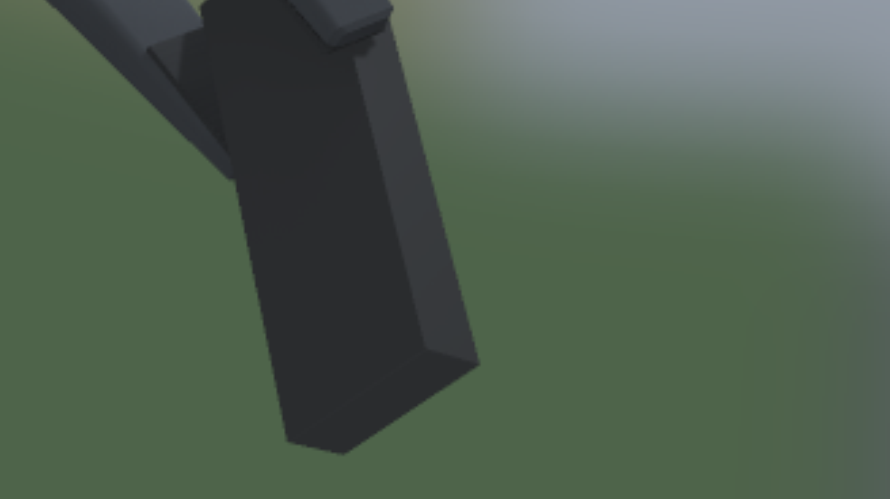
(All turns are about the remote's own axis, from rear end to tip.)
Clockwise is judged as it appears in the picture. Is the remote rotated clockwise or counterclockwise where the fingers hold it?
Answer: clockwise
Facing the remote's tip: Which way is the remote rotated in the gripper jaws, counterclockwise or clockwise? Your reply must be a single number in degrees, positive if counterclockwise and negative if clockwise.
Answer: -18
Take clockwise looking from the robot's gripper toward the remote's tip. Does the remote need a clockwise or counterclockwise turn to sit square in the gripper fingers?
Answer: clockwise
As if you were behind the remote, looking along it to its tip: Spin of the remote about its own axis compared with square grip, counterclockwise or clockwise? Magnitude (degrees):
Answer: counterclockwise, 18 deg
